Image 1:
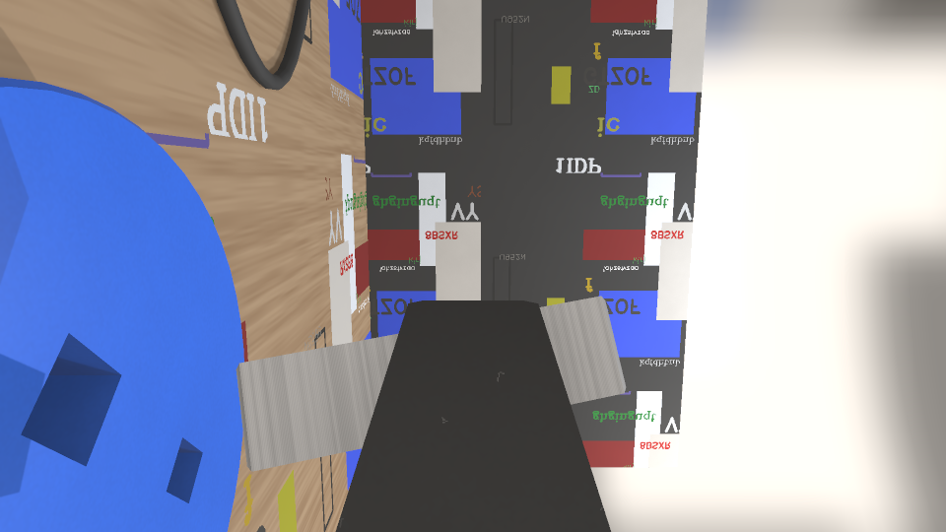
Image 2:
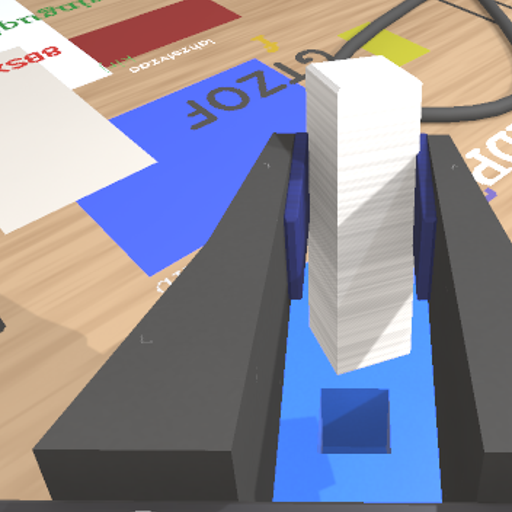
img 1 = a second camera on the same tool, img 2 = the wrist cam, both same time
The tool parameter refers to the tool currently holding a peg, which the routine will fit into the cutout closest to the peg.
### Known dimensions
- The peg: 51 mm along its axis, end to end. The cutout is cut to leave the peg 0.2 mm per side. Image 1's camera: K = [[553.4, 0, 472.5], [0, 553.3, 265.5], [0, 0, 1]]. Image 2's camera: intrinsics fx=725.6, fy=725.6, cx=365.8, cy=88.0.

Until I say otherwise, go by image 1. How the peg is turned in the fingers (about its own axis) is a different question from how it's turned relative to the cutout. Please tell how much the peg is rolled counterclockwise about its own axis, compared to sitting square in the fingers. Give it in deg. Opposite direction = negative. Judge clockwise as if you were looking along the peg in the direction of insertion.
24
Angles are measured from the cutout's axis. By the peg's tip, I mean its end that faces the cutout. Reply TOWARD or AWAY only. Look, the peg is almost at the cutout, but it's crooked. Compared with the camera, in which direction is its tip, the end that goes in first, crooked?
TOWARD
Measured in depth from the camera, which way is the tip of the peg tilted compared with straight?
Toward the camera
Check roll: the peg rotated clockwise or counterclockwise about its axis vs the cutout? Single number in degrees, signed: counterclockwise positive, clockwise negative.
24
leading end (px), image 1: (255, 414)
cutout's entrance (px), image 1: (77, 401)
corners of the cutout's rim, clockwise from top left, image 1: (68, 332), (121, 375), (86, 466), (20, 434)
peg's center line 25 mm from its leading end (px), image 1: (431, 379)
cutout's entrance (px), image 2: (354, 419)
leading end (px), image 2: (358, 342)
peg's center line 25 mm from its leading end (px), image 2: (360, 219)
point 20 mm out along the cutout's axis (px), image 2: (354, 353)
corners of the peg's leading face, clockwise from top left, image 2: (313, 330), (375, 314), (404, 355), (339, 374)
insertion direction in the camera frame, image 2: [-0.01, 0.85, 0.53]
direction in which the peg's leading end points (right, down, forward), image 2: [-0.02, 0.94, 0.34]
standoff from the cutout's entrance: 25 mm
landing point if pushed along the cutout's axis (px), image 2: (357, 427)
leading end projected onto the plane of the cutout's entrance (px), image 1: (75, 414)
